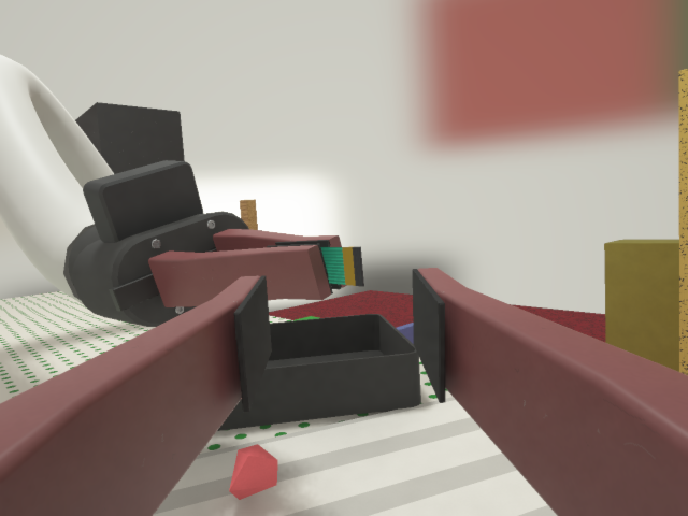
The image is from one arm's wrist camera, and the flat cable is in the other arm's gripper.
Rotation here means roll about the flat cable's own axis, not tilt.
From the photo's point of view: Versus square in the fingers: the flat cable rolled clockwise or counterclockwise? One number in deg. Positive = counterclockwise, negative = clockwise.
-13.3

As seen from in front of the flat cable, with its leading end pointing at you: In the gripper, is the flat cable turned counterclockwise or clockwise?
Clockwise

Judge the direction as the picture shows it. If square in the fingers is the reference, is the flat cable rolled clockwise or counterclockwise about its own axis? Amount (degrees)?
Clockwise, 13.3 deg

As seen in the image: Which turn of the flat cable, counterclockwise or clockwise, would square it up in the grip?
Counterclockwise
